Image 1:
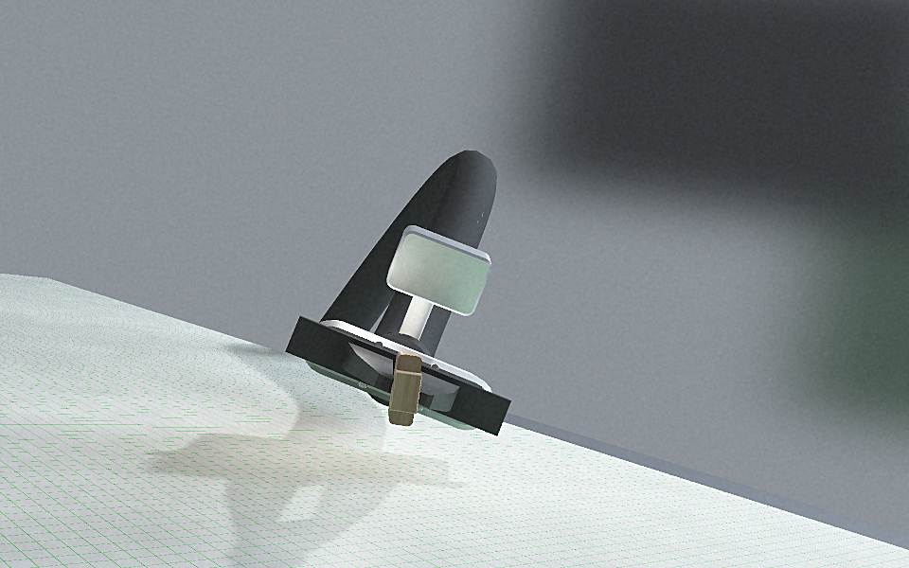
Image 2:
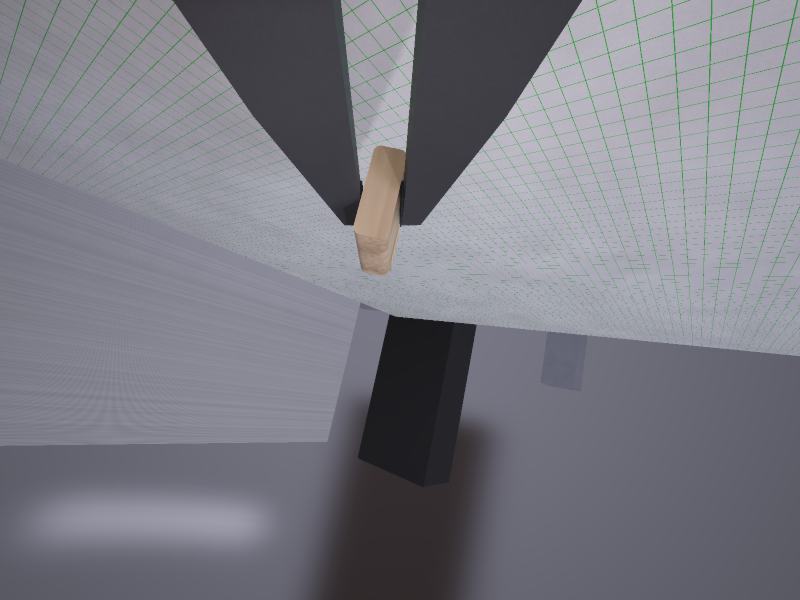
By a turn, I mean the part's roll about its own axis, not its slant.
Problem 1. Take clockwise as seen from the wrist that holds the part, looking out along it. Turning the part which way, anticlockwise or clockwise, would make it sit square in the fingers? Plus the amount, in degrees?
anticlockwise, 13°

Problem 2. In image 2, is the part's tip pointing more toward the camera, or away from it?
away
